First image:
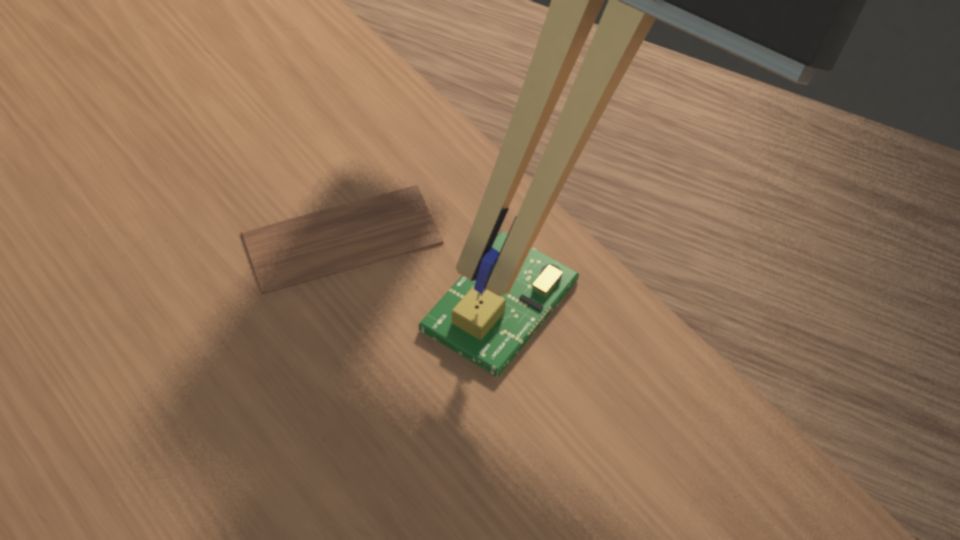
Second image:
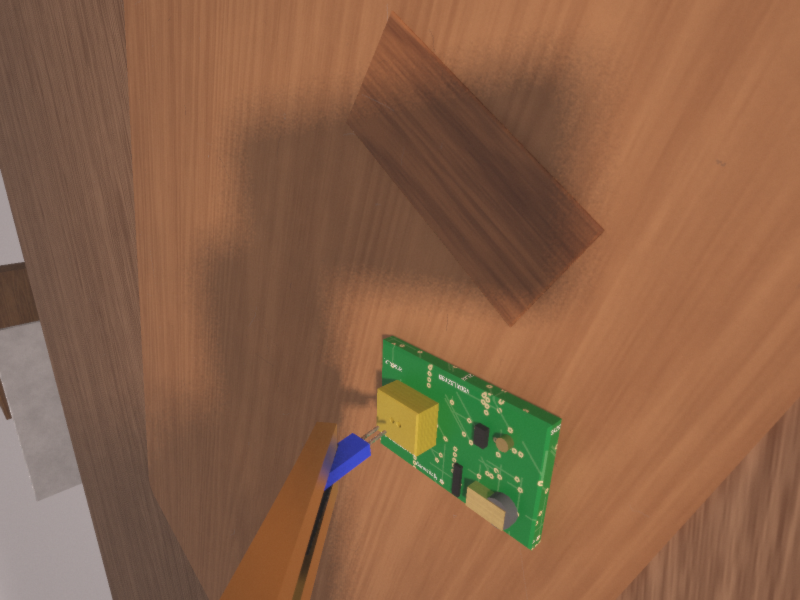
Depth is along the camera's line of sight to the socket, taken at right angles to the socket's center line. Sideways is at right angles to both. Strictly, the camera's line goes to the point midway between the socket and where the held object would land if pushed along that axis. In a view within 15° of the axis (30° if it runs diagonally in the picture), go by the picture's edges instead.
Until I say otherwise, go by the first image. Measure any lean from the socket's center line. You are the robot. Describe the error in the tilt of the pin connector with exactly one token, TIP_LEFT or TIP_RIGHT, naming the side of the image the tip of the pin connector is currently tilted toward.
TIP_LEFT

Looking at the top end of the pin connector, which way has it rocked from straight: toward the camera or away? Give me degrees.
Toward the camera, 1.6°

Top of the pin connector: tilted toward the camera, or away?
Toward
